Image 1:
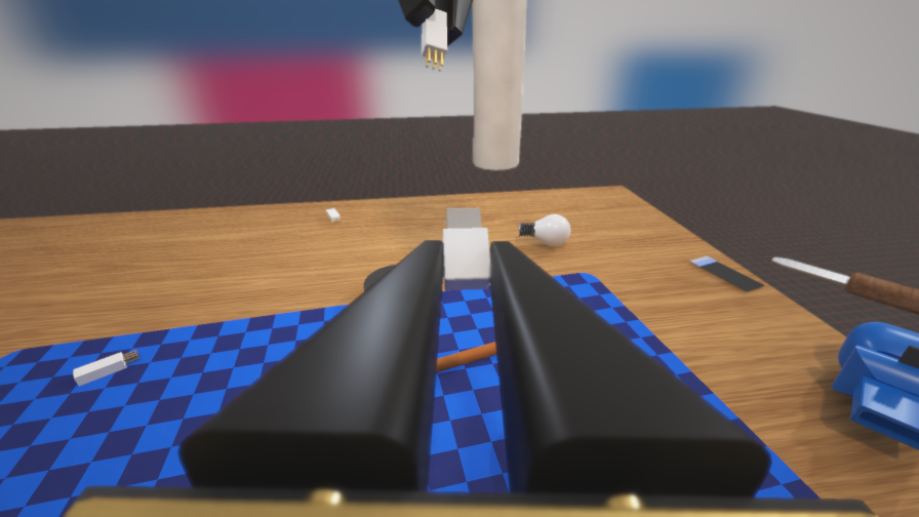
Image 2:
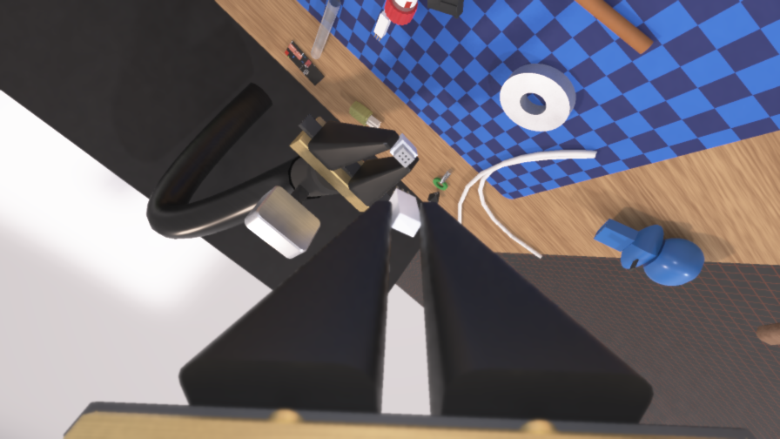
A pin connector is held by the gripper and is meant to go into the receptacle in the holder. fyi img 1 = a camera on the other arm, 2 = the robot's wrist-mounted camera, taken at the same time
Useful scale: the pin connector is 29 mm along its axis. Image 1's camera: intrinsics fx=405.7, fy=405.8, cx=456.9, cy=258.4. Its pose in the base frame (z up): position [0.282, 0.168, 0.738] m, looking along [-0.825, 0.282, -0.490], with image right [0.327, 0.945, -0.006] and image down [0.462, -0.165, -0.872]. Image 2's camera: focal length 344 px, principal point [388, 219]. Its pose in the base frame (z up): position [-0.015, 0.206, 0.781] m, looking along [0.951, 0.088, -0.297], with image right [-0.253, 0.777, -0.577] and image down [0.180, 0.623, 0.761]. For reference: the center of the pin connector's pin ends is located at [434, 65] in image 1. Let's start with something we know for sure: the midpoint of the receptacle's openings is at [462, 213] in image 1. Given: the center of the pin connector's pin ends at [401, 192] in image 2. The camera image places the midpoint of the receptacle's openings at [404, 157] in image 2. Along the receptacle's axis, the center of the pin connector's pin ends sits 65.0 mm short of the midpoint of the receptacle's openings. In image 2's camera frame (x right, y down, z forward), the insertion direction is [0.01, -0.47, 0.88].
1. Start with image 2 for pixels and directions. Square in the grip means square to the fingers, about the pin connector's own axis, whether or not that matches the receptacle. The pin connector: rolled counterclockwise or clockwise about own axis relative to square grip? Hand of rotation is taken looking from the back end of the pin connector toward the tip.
Clockwise
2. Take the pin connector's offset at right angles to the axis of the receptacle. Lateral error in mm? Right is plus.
-2.8 mm
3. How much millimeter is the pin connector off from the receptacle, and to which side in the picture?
2.8 mm to the left
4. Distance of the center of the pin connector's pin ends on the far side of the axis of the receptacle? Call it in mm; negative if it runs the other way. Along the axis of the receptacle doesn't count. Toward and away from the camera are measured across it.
-6.8
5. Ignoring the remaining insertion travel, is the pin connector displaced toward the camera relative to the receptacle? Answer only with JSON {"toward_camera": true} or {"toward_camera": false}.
{"toward_camera": true}
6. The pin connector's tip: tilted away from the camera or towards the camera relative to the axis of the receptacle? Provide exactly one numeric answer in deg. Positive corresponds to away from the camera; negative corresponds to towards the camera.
0
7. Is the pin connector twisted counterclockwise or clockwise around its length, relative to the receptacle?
Counterclockwise
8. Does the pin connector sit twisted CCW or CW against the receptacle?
It sits twisted 18° CCW.
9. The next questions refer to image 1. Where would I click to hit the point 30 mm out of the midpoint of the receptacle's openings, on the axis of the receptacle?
[457, 136]
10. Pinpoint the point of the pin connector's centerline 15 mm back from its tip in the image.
[434, 38]
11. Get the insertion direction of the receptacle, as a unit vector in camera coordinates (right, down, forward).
[0.05, 0.93, -0.37]
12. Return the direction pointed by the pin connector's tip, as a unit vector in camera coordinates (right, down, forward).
[0.03, 0.91, -0.40]
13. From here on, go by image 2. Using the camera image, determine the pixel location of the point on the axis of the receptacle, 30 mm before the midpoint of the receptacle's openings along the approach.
[405, 176]
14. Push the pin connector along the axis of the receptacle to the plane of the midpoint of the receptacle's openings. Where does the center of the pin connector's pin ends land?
[398, 146]
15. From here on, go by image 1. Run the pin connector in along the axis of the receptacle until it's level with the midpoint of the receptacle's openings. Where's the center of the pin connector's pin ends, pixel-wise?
[440, 217]
